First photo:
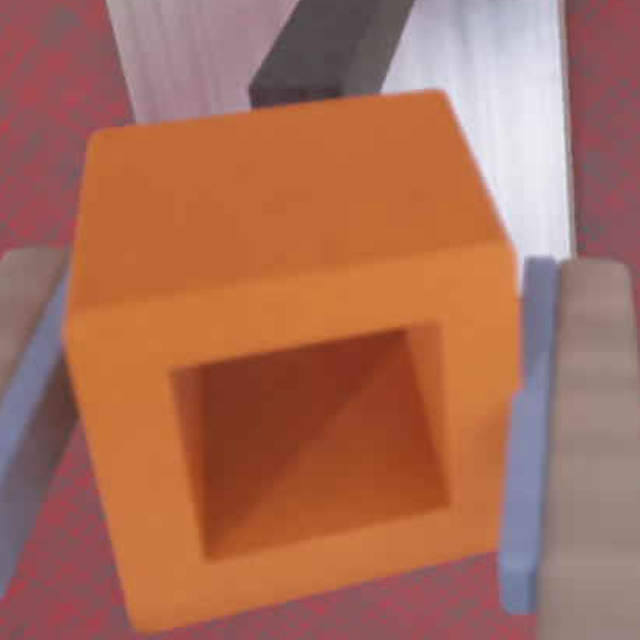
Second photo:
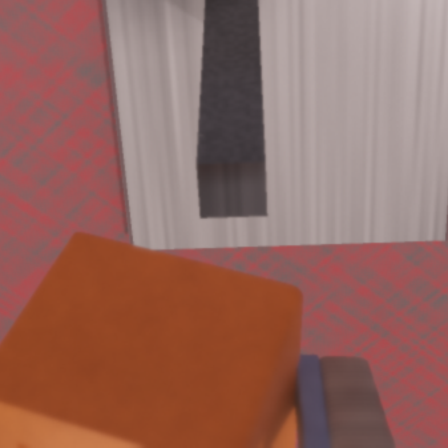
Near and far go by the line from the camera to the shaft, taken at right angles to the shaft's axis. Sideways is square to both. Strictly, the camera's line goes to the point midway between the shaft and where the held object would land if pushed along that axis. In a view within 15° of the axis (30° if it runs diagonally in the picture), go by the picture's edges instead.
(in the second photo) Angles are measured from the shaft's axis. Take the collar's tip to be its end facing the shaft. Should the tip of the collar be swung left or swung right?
It should be swung left.
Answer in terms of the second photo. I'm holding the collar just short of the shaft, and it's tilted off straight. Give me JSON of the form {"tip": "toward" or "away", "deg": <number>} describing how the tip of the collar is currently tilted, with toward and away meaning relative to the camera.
{"tip": "toward", "deg": 1.9}
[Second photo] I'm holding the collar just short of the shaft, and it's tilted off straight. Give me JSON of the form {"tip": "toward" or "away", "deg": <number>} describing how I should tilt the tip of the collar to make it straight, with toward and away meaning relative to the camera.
{"tip": "away", "deg": 1.9}
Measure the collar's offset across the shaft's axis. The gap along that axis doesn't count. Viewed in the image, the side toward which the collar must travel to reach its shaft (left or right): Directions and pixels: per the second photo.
Right
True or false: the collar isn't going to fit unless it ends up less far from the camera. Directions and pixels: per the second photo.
True
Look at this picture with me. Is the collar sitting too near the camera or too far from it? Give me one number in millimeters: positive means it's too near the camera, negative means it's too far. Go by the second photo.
-2.0 mm
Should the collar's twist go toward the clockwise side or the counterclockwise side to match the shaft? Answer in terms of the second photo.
counterclockwise
